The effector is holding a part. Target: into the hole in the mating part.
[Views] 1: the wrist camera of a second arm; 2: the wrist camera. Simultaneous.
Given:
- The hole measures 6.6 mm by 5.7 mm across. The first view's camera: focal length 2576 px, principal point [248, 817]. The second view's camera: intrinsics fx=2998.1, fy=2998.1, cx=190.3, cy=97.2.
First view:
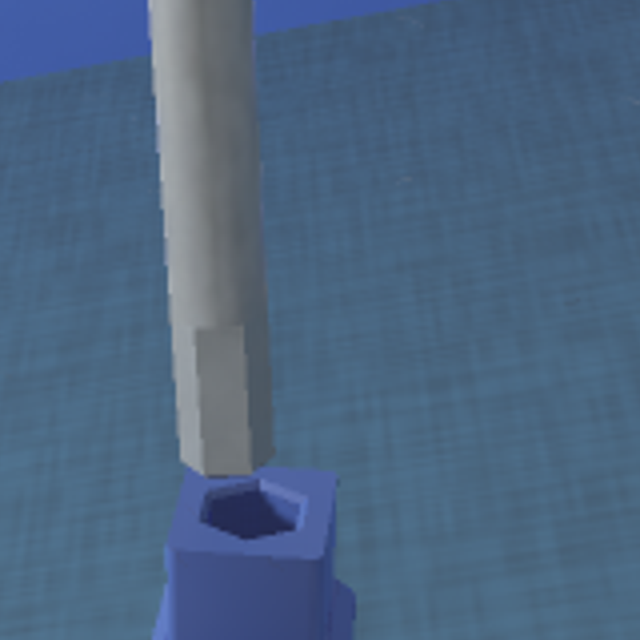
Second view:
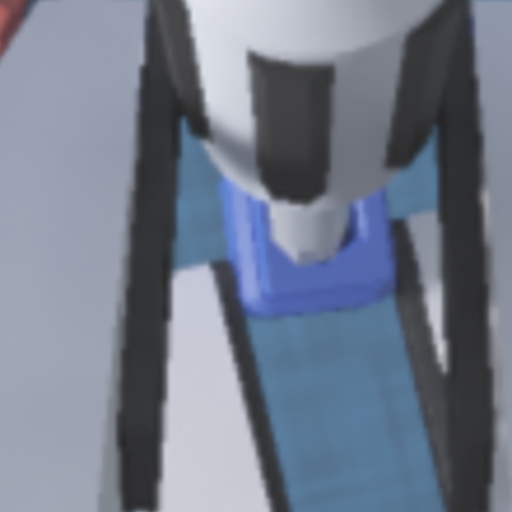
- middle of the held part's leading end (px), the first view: [228, 463]
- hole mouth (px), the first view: [253, 509]
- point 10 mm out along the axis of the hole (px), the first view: [255, 367]
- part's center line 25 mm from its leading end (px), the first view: [204, 60]
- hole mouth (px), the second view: [323, 220]
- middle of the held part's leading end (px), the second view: [309, 230]
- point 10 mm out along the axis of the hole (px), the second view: [334, 212]
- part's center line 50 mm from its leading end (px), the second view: [310, 118]
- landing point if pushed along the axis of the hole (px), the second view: [305, 233]
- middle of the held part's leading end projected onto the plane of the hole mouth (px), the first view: [228, 514]

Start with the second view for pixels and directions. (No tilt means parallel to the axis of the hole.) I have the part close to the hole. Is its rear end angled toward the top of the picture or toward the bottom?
Top

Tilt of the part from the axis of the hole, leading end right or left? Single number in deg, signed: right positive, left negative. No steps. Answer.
+5

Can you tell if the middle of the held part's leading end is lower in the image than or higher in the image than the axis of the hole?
lower

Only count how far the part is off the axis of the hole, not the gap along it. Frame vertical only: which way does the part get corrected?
Toward the top

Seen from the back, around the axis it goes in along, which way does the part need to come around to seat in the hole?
Counterclockwise

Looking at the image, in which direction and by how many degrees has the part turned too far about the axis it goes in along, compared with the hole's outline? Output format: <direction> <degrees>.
clockwise 23

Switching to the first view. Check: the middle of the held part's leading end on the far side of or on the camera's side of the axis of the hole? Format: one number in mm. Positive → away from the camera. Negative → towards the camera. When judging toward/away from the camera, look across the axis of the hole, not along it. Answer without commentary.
-0.7
